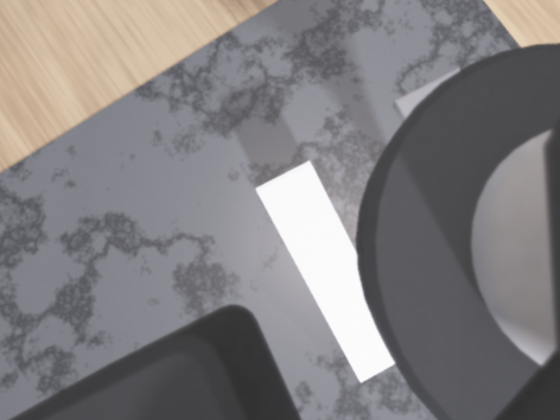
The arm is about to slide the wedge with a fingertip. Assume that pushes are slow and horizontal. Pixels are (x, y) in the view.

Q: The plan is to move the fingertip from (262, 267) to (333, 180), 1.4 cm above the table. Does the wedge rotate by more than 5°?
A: Yes
